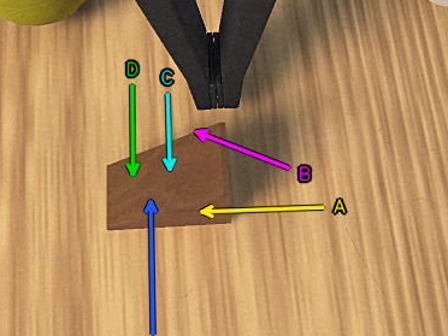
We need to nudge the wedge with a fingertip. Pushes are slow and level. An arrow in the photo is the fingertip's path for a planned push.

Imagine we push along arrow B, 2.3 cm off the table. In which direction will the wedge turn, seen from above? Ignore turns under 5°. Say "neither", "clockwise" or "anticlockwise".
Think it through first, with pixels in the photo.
The push goes from (288, 167) to (196, 131).
In the photo, it goes mostly left.
The center of mass is at (182, 184). Projected to the push's height, it's at (179, 176).
The push's line passes above the center of mass.
Pushing left, above the center of mass, turns it counterclockwise.
Answer: anticlockwise
